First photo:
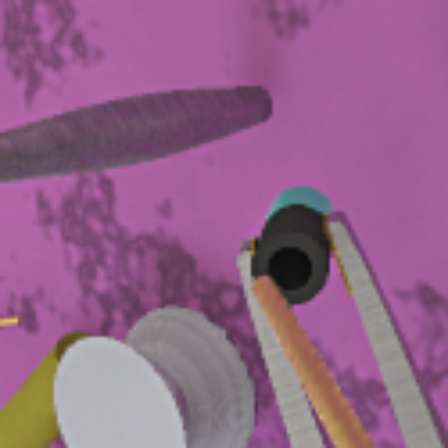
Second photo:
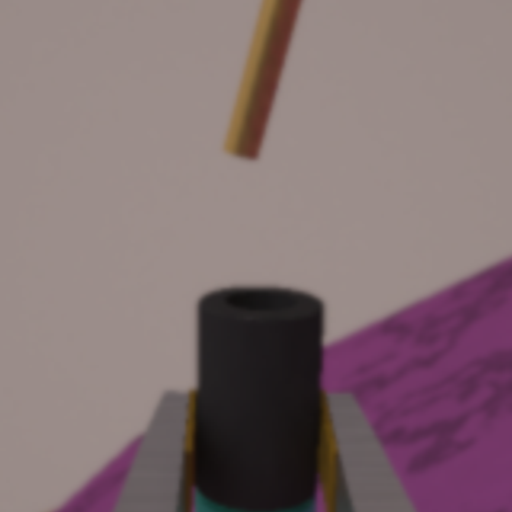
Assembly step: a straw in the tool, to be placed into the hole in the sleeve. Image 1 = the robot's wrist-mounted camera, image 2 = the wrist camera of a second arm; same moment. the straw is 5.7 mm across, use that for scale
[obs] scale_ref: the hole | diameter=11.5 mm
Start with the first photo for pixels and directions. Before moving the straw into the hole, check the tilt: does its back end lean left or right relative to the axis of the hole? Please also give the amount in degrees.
right, 14.5°
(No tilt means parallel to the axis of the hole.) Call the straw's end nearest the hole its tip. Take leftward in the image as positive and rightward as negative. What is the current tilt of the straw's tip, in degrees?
14.5°
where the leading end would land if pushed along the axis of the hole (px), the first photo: (271, 261)
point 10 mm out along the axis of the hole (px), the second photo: (263, 238)
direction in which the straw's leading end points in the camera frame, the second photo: [-0.25, 0.92, 0.31]
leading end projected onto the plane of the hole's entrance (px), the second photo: (237, 295)
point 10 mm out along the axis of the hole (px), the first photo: (287, 279)
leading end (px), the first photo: (263, 287)
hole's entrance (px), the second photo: (261, 300)
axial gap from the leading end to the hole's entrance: 22.7 mm
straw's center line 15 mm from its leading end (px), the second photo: (266, 59)
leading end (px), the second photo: (240, 153)
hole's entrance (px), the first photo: (289, 268)
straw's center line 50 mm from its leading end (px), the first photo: (307, 364)
